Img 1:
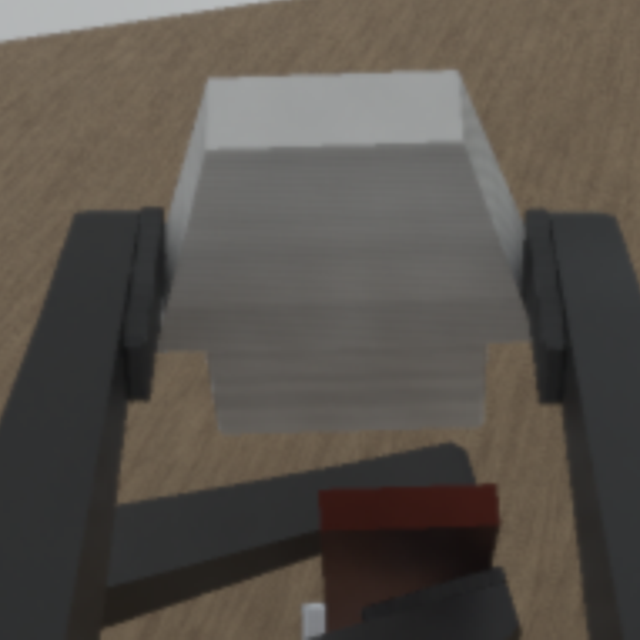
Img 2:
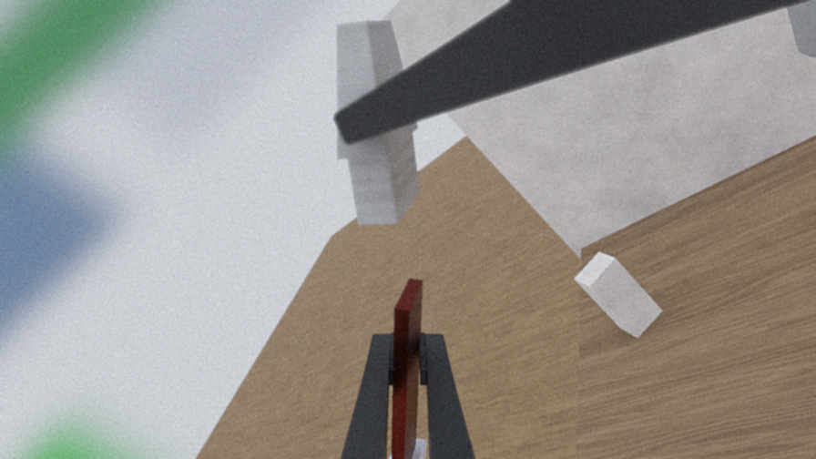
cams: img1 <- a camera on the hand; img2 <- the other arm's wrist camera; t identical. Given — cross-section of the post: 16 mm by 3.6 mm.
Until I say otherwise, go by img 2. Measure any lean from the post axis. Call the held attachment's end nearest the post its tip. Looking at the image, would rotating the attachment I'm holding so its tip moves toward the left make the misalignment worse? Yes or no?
No

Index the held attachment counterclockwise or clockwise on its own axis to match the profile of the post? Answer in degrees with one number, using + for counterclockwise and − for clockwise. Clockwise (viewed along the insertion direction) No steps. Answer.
+1

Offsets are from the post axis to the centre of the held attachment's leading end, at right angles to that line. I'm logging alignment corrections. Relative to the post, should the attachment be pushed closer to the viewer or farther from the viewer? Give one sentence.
It should be pushed farther from the viewer.

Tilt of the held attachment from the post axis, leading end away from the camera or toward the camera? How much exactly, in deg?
Toward, 1 deg

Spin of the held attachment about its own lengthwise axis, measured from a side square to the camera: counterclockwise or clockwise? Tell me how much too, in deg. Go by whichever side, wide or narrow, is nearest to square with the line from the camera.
Clockwise, 18 deg

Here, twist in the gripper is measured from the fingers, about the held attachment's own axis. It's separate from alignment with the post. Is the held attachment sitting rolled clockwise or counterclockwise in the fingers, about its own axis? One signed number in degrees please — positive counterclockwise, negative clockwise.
+1
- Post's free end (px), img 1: (409, 507)
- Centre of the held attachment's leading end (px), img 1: (349, 382)
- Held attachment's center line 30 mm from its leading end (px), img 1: (337, 176)
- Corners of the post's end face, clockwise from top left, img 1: (318, 489), (497, 483), (500, 525), (319, 531)
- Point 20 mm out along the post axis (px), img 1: (414, 437)
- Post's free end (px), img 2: (409, 293)
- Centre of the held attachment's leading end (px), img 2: (391, 208)
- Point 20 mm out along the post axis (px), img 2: (411, 215)
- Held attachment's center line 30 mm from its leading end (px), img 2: (371, 65)
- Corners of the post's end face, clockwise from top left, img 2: (409, 278), (423, 280), (409, 310), (394, 308)
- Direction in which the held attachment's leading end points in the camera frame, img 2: [0.12, 0.93, 0.34]
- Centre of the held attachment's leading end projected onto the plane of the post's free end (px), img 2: (389, 301)
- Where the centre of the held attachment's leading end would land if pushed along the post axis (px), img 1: (350, 468)

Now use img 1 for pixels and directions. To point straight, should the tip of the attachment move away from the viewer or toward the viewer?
away

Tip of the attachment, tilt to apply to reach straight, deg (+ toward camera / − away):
-8°

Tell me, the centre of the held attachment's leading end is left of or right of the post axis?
Left

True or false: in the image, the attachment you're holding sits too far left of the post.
True

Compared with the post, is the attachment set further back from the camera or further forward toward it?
Further back
